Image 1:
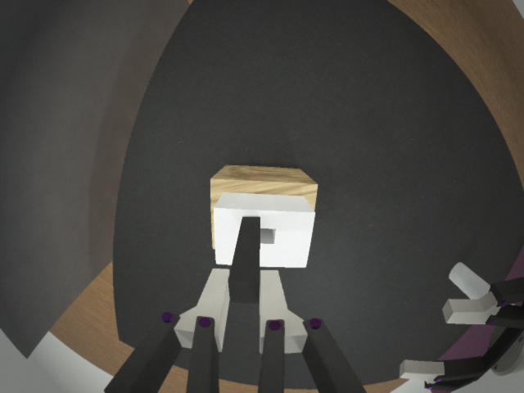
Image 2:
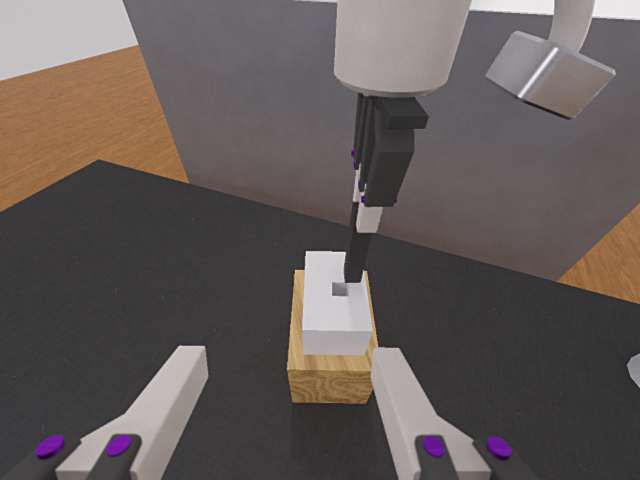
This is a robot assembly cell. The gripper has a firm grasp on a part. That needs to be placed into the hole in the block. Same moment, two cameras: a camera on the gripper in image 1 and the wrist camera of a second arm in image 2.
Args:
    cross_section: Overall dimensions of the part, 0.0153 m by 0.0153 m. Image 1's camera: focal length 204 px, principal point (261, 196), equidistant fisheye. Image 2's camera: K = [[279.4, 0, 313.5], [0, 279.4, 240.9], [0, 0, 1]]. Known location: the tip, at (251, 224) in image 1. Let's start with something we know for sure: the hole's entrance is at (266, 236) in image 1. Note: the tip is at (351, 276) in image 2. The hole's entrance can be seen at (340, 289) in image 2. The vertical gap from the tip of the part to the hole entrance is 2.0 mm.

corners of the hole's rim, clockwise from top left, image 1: (258, 228), (275, 228), (274, 244), (257, 243)
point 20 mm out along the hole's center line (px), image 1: (267, 247)
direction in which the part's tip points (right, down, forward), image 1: [0.00, -0.28, 0.96]
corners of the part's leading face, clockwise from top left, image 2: (343, 270), (358, 270), (360, 282), (344, 282)
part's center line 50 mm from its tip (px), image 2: (358, 239)
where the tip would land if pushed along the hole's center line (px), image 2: (351, 277)
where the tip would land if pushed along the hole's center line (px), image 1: (251, 223)
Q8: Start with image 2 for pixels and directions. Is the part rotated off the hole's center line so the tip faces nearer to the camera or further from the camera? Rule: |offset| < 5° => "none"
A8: none
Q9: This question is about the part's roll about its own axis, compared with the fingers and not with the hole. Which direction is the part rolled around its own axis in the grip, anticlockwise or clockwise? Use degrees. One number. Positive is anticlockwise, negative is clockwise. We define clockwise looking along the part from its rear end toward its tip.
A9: 0.0
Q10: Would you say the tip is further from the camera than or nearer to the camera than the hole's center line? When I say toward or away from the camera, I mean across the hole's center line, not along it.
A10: further
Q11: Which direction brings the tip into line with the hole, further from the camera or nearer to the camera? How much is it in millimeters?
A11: nearer, 16 mm
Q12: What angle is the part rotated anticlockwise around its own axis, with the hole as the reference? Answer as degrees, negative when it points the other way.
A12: 1.7
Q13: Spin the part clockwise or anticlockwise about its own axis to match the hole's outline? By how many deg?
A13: clockwise, 1.7°
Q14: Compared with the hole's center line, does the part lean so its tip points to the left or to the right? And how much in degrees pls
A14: left, 0.2°
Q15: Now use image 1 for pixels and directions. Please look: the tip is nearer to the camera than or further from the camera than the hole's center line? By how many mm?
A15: nearer, 12 mm
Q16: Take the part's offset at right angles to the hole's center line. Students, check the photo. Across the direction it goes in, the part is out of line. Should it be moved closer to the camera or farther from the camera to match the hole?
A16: Farther
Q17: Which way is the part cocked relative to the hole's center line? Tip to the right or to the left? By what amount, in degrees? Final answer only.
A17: right, 0.4°
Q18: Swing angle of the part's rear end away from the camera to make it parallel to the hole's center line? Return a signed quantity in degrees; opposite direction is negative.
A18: 0.3
